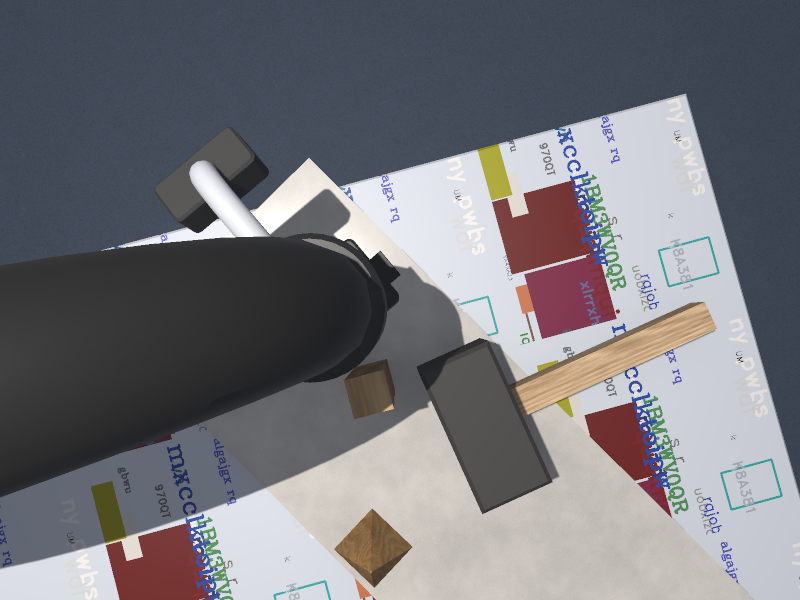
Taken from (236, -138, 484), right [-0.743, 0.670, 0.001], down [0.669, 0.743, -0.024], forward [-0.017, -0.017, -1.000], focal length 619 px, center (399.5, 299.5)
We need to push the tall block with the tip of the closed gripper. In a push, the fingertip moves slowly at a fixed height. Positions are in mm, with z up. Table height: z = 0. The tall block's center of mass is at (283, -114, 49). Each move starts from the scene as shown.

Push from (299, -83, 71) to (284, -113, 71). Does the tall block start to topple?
Yes.

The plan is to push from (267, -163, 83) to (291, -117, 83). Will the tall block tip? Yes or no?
Yes

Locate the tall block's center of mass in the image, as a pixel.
(372, 385)
